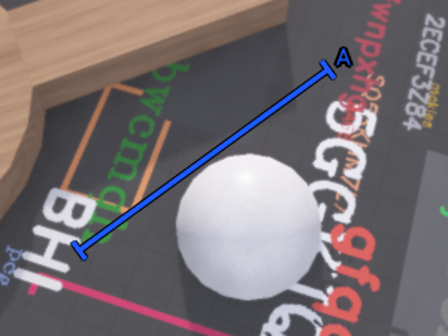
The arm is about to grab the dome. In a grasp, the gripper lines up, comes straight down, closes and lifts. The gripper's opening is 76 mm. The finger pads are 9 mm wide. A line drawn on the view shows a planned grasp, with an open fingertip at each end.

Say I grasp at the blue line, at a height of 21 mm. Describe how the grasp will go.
The fingers miss it, and close on air.
